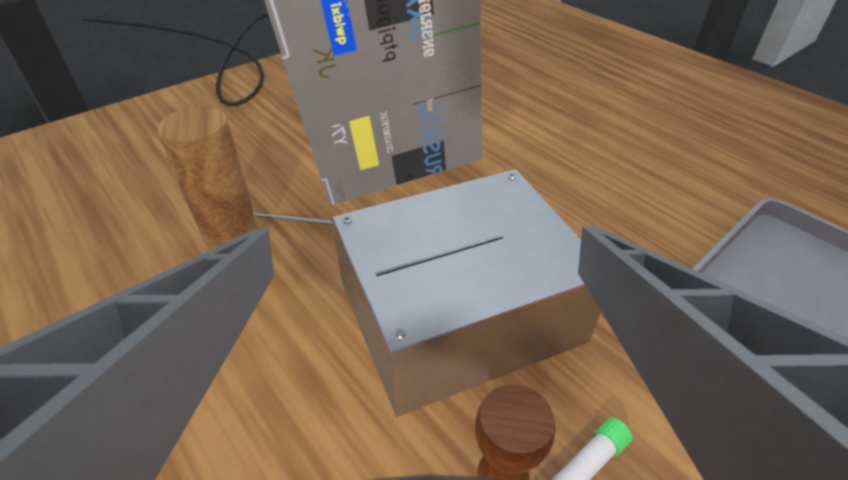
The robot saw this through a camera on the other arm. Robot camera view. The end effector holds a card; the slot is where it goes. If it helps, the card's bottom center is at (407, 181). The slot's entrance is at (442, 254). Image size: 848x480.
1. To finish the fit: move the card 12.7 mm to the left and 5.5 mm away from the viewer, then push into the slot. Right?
No. That move goes the wrong way. Swing the card's rear end 5 degrees to the right and 4 degrees away from the viewer, pivoting on its bottom. Twist it 3 degrees anticlockwise, as seen from its rear end. Move the card 12.7 mm to the right and 5.5 mm away from the viewer. Then push it straight in.
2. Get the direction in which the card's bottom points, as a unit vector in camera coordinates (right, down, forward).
[0.08, 0.67, 0.74]
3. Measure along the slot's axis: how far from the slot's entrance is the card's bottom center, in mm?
40.1 mm
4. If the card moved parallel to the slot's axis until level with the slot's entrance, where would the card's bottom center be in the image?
(409, 264)
